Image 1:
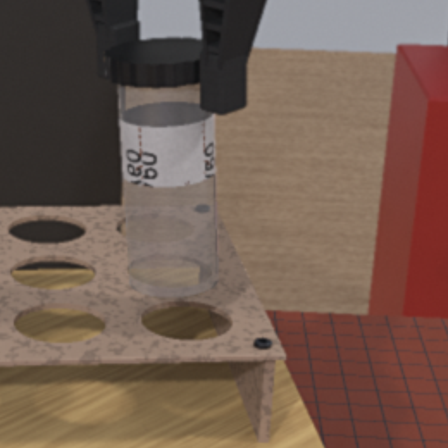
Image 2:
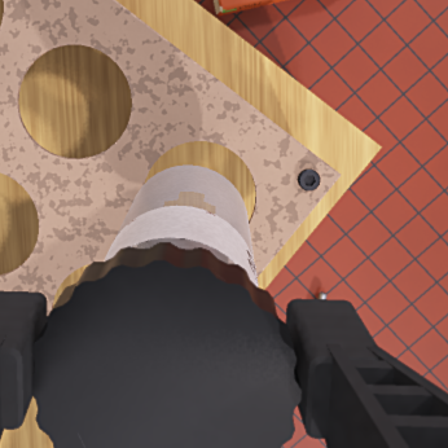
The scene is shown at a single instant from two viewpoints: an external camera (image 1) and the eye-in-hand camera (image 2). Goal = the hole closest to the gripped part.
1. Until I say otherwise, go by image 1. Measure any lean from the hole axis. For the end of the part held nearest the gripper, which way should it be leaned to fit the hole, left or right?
right
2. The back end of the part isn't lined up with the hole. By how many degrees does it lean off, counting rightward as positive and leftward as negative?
-5°
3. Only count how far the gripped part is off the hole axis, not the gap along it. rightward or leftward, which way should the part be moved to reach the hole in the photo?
rightward
